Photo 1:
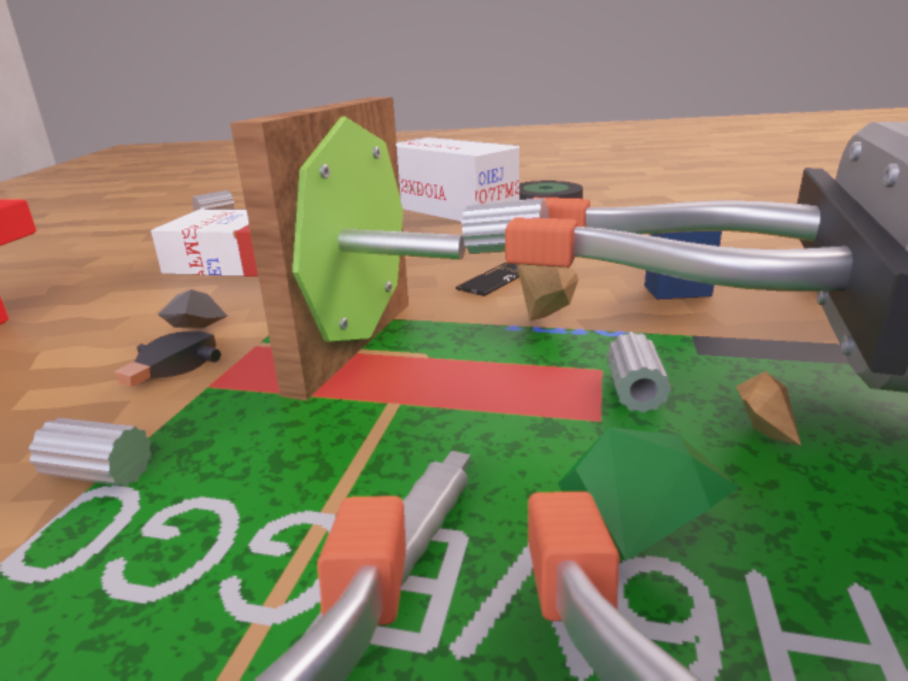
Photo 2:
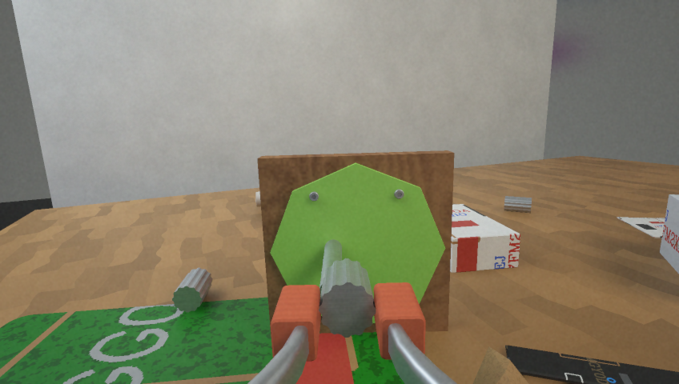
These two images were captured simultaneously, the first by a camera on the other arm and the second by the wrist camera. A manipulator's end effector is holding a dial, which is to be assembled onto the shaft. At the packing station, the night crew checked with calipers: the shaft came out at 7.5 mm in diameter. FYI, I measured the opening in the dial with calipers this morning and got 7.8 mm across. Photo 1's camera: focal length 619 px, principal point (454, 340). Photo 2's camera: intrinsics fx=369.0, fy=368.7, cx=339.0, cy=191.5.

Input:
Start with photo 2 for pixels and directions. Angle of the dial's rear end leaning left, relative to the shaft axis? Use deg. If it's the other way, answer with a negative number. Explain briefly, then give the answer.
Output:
Leading end at (346, 280)
20 mm back along its center line: (347, 305)
If it were straight, that would be at (346, 313)
The difference has a component of 0.2 px right
At about 3.7 px/mm, that's 0.2 / 3.7 = 0.1 mm
Its rear end leans asin(0.1 / 20) = 0° that way
Final answer: 0
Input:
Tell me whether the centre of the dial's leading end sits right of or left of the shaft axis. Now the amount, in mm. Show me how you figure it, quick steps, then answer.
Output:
Leading end at (346, 280), shaft at (330, 291)
Gap along the axis ≈ 1.1 mm
Pushed straight on, it lands at (346, 279)
Its miss has a component of 15.2 px right
Scale that way ≈ 3.05 px/mm
Offset = 15.2 / 3.05 = 5.0 mm
Final answer: Right, 5.0 mm
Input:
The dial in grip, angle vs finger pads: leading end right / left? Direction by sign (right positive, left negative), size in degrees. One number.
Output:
0
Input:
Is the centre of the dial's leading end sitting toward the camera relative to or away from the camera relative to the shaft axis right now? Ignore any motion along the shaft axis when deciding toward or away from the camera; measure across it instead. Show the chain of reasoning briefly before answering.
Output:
Photo 2: leading end at (346, 280), shaft at (330, 291)
Photo 1: leading end at (470, 229), shaft at (461, 247)
Let g be the gap along the axis, d the offset away from photo 2's camera, and s the offset to the right in photo 2
s ≈ 5.0 mm
In photo 2 it looks -3.6 mm out along the axis: 0.46 g + 0.89 d - 0.04 s = -3.6
In photo 1 it looks 2.2 mm out along the axis: 0.95 g + 0.08 d + 0.3 s = 2.2
Solving: g = 1.1 mm, d = -4.4 mm
Final answer: Toward
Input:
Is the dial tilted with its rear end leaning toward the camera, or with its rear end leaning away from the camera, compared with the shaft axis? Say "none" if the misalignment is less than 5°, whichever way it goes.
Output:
Toward
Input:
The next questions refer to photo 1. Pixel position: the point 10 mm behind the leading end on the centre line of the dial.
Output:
(501, 227)
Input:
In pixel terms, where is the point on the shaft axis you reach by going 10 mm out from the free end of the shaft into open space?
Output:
(493, 249)
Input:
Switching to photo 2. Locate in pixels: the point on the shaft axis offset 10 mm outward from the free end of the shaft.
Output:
(329, 307)
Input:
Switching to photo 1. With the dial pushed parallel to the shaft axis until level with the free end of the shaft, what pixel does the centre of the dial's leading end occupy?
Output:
(466, 229)
